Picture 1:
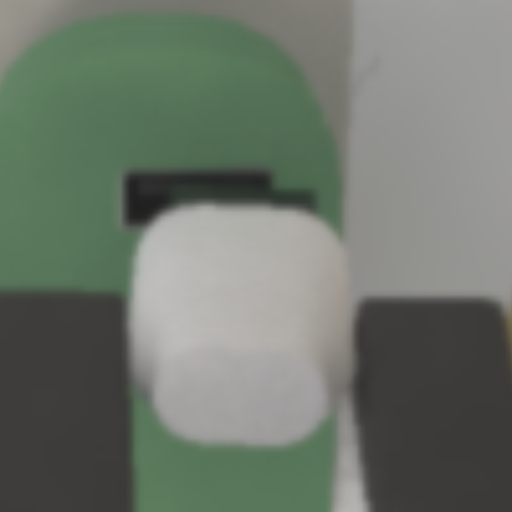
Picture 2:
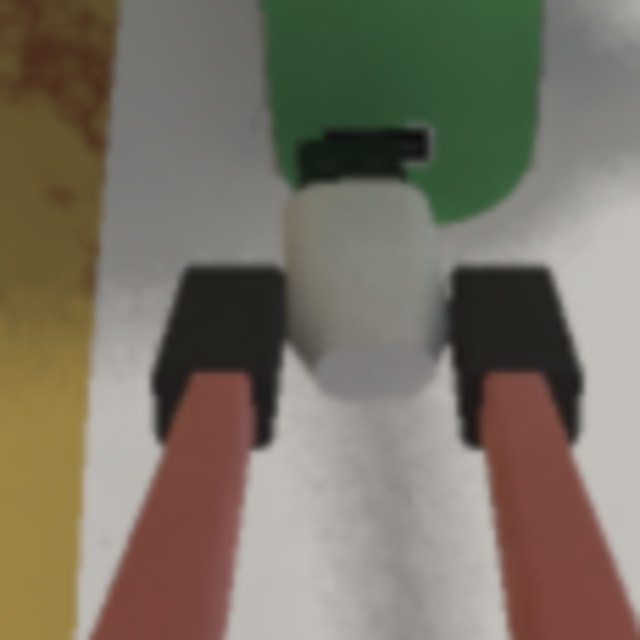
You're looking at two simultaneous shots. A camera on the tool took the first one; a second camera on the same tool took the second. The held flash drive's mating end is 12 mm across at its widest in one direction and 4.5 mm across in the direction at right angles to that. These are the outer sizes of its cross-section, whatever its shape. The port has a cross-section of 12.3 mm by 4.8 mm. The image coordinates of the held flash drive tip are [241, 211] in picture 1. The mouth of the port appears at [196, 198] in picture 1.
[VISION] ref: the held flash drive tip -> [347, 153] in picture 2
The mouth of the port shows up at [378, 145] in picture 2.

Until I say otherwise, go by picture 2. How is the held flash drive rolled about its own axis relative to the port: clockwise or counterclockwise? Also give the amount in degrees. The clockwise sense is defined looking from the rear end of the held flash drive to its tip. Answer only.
2° clockwise
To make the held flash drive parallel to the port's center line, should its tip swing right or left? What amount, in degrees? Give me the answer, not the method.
5° right
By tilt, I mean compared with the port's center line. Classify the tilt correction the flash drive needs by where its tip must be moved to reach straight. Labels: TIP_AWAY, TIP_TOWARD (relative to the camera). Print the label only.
TIP_TOWARD
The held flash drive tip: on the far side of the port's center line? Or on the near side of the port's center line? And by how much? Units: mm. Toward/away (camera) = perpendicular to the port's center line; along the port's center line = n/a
0 mm
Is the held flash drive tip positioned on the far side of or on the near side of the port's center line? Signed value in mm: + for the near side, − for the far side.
0
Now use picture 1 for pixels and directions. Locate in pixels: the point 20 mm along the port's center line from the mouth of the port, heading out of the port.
[213, 278]
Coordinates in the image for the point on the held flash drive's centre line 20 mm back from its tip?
[240, 303]
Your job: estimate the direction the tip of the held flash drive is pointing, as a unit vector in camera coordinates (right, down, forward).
[0.11, -0.39, 0.92]
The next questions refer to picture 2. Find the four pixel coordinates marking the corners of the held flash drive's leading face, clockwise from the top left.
[295, 139], [399, 134], [398, 166], [296, 171]
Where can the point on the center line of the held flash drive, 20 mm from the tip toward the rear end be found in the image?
[361, 261]
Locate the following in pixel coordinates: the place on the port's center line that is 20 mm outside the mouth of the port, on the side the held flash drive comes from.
[379, 258]
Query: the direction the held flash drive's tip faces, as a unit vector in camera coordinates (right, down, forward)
[-0.08, -0.65, 0.75]
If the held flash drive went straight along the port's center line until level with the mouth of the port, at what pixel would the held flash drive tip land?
[347, 142]
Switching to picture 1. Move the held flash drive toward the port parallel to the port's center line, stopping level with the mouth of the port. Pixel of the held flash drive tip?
[239, 204]
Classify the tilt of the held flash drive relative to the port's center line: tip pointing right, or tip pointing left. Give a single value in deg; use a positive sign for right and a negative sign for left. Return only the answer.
5
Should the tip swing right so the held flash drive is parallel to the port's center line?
No
